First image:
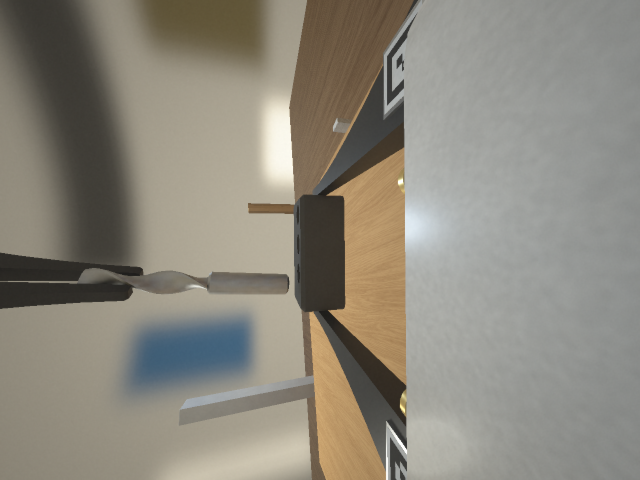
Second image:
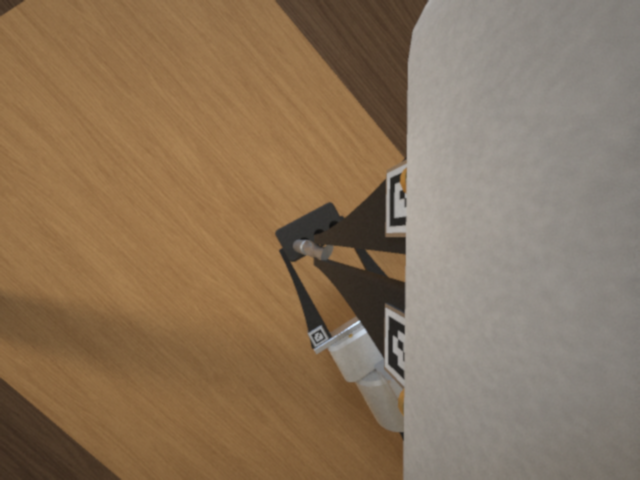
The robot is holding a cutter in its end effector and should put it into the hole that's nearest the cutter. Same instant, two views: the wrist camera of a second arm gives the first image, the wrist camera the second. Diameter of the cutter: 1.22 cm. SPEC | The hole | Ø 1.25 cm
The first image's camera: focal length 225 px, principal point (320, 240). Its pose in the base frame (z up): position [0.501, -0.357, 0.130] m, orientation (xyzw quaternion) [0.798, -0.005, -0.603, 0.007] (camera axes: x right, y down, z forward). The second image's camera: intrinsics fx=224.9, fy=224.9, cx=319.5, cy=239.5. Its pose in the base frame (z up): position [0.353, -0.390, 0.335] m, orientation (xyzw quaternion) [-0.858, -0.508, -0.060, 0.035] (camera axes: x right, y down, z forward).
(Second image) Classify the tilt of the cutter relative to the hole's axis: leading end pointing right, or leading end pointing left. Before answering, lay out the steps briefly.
Leading end at (298, 245)
50 mm back along its center line: (309, 248)
If it were straight, that would be at (300, 244)
The difference has a component of 9.0 px right
At about 1.3 px/mm, that's 9.0 / 1.3 = 6.9 mm
Its back end leans asin(6.9 / 50) = 8° that way, so its leading end points left
Answer: left

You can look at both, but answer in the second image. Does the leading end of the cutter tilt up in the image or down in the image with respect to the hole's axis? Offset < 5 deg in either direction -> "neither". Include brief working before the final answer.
Leading end at (298, 245)
50 mm back along its center line: (309, 248)
If it were straight, that would be at (300, 244)
The difference has a component of 3.9 px down in the image
At about 1.3 px/mm, that's 3.9 / 1.3 = 3.0 mm
Its back end leans asin(3.0 / 50) = 3° that way, so its leading end points up in the image
Answer: neither

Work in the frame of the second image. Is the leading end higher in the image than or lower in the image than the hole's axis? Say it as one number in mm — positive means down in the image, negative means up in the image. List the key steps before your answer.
Leading end at (298, 245), hole at (304, 243)
Gap along the axis ≈ 6.7 mm
Pushed straight in, it lands at (298, 246)
Its miss has a component of 2.7 px down in the image
Scale that way ≈ 0.98 px/mm
Offset = 2.7 / 0.98 = 2.8 mm
Answer: 2.8
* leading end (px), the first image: (287, 284)
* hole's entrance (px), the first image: (298, 273)
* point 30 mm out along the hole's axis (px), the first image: (247, 275)
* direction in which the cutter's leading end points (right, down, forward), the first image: [0.94, 0.08, 0.34]
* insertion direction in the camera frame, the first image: [0.97, -0.01, 0.22]
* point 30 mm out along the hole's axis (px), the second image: (306, 242)
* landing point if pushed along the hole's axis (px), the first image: (298, 283)
